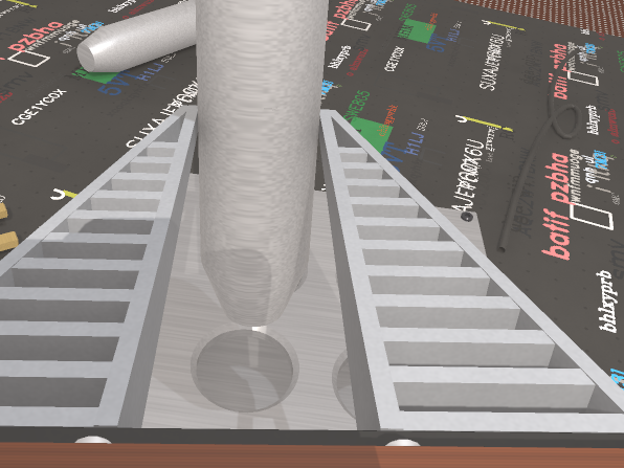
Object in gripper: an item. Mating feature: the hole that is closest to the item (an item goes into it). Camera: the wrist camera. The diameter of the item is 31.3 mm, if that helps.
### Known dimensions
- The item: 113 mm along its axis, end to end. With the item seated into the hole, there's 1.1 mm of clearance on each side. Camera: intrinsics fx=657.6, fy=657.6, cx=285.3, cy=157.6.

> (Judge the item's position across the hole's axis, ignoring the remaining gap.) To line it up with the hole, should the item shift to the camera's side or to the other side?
the other side
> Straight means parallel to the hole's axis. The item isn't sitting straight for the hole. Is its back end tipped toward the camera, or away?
Away
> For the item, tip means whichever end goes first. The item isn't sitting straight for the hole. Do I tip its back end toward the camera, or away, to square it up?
Toward
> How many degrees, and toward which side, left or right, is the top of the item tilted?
4 degrees, left
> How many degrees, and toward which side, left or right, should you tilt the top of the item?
4 degrees, right
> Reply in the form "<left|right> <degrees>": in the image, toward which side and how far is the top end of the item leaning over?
left 4
